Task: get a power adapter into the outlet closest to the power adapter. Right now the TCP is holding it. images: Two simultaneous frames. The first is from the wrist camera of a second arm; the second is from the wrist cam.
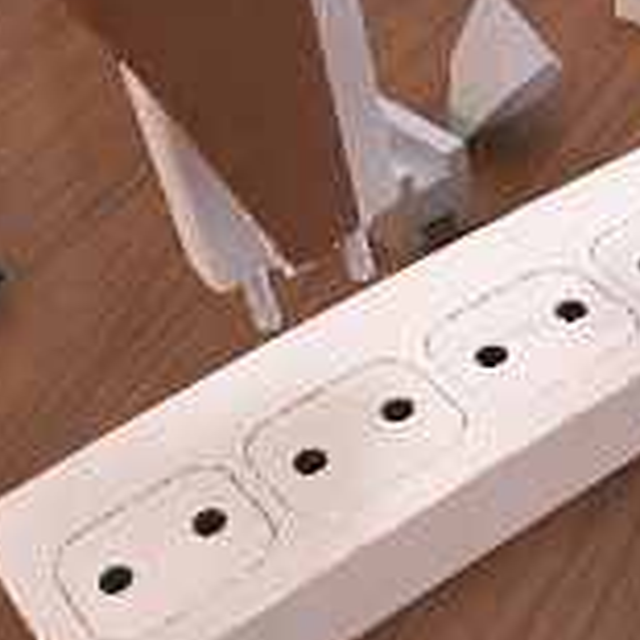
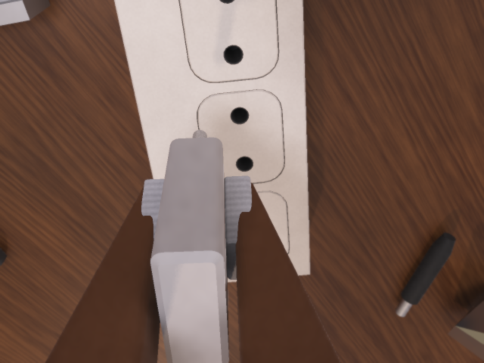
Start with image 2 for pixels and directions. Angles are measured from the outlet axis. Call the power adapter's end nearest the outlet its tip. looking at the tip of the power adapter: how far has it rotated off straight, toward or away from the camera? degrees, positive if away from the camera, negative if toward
-3°
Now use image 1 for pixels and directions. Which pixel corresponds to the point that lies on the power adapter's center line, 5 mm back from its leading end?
(309, 277)
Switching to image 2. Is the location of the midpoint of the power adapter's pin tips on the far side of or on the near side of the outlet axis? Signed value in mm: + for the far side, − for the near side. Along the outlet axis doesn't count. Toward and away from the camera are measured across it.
-3.0
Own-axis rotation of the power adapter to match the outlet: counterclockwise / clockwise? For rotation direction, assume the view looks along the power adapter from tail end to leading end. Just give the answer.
counterclockwise
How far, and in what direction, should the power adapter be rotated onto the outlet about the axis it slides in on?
4 degrees counterclockwise
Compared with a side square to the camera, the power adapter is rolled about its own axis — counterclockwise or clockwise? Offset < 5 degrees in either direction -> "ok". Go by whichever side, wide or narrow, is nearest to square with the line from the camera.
counterclockwise
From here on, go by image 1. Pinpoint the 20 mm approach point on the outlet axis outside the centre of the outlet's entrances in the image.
(334, 351)
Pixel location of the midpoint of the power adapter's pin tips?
(316, 299)
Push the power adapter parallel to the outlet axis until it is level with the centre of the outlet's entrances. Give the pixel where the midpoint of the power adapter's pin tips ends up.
(337, 387)
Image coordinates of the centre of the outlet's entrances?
(354, 435)
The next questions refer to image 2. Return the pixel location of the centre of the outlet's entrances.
(242, 140)
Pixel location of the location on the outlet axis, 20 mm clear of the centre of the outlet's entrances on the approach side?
(244, 168)
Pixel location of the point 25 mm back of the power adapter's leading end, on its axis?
(199, 211)
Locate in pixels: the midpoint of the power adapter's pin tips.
(201, 162)
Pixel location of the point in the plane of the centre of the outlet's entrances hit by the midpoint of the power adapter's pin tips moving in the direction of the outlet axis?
(203, 133)
